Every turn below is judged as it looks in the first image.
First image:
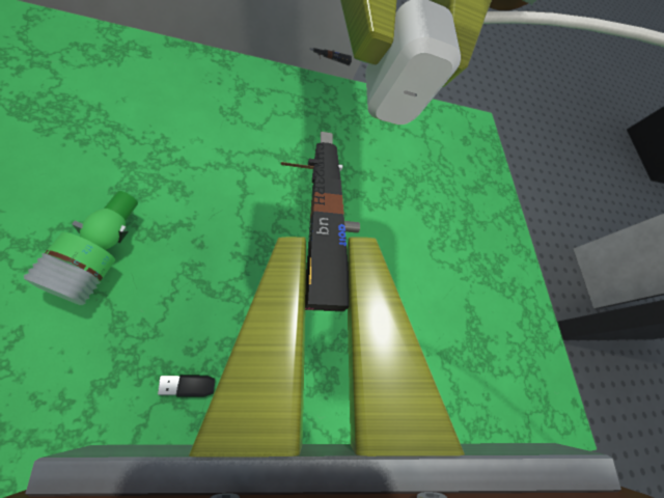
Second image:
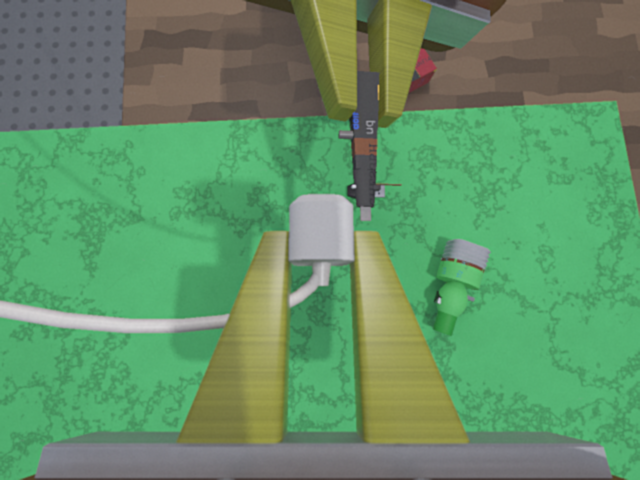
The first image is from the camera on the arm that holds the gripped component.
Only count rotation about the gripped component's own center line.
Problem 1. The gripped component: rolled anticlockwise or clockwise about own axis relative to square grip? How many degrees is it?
clockwise, 12°
